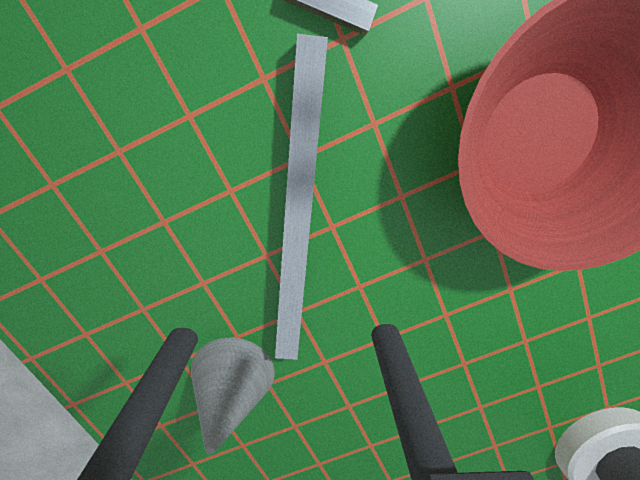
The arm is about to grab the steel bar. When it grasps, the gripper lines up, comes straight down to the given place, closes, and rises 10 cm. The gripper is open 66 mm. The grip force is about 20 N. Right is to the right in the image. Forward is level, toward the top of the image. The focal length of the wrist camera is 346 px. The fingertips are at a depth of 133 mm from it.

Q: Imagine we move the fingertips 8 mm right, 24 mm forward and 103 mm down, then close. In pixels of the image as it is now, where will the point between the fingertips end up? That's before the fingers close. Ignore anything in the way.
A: (306, 206)

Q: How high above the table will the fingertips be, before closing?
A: 14 mm

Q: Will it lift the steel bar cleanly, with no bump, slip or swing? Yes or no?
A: Yes

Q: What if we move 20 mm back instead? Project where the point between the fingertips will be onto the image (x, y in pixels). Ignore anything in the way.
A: (287, 375)

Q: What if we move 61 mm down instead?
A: (292, 268)
